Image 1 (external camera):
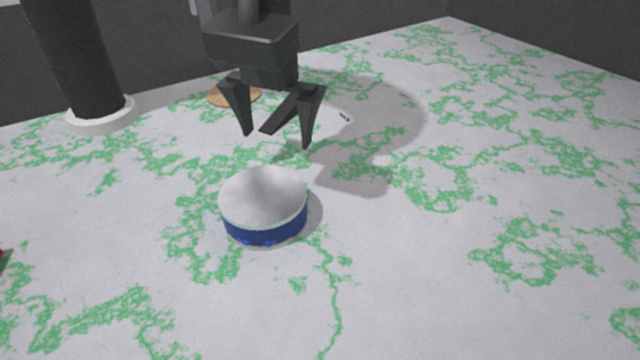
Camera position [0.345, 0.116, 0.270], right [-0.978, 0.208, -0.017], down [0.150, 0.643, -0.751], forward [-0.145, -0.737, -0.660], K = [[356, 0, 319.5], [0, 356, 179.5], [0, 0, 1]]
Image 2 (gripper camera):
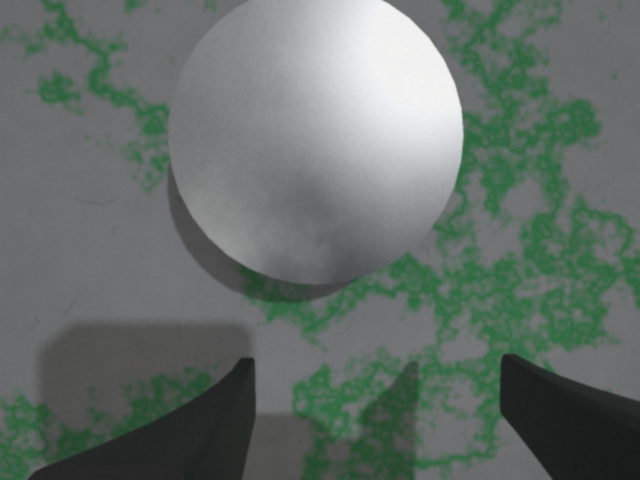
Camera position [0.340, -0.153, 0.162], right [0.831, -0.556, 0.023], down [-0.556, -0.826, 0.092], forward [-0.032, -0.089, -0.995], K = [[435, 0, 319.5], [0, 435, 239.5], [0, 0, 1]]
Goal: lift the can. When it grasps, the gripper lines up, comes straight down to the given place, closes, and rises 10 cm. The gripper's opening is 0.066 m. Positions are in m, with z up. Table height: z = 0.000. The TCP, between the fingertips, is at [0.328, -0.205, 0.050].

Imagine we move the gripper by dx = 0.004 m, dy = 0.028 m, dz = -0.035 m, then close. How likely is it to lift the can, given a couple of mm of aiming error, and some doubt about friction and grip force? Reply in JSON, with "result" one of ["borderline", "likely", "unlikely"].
{"result": "unlikely"}
